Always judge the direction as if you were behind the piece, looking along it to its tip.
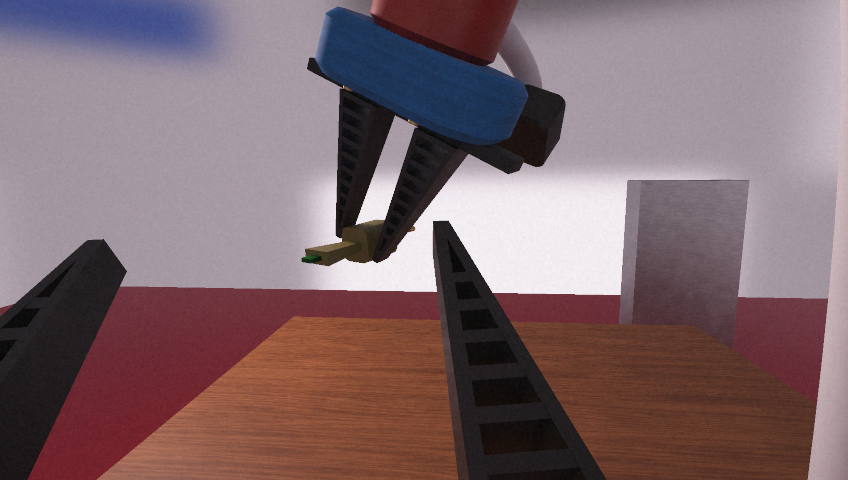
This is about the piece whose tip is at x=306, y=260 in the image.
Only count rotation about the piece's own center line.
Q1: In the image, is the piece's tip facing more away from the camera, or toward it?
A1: toward

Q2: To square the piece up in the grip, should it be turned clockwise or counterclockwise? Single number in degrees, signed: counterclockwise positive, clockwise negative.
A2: 28
